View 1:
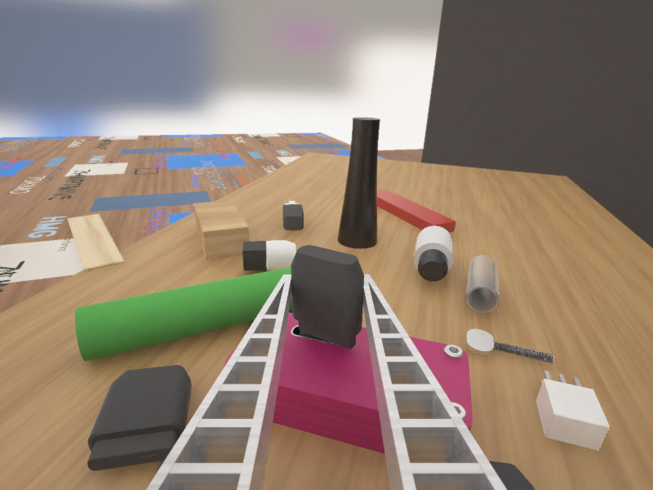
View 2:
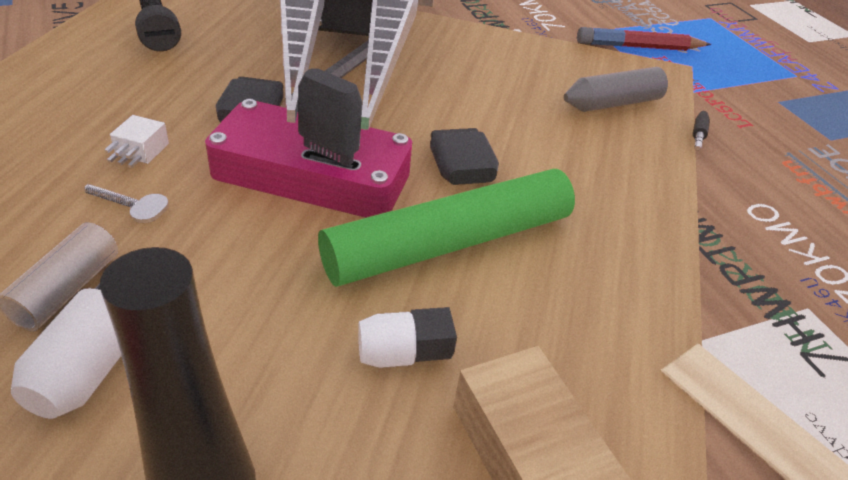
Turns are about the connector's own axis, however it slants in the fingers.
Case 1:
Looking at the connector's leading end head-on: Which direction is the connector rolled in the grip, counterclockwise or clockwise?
Counterclockwise
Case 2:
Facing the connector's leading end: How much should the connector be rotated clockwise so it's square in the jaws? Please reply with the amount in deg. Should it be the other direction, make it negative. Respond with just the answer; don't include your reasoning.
+30
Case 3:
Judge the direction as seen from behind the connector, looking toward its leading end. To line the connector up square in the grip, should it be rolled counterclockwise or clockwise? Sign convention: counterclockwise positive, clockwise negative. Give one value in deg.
+30
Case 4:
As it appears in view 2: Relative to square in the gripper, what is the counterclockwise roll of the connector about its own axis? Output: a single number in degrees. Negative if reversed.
-30
